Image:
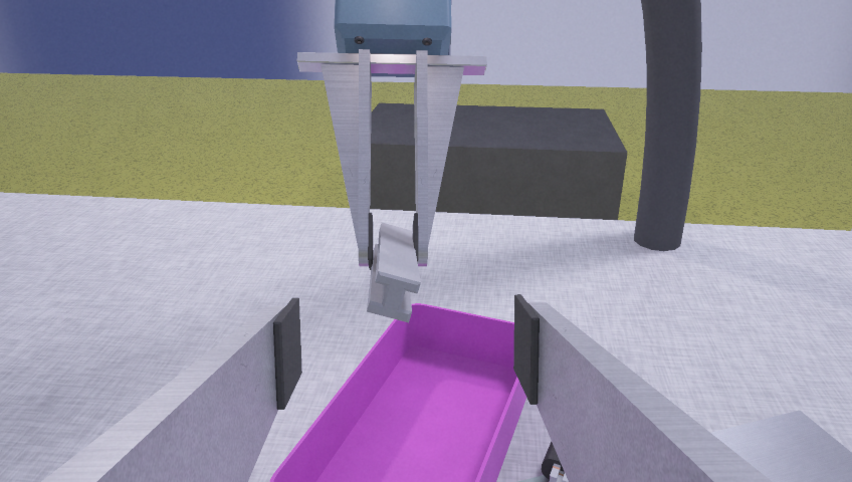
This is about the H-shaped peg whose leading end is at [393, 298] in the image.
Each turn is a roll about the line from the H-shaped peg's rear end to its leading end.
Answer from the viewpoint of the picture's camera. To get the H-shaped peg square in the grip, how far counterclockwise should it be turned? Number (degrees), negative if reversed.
16
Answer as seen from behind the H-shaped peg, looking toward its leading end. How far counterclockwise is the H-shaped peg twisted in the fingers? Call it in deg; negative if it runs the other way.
16
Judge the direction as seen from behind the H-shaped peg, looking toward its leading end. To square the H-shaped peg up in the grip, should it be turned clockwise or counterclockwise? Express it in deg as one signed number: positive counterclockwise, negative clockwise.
-16
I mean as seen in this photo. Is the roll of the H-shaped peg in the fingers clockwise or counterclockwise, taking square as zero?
Clockwise
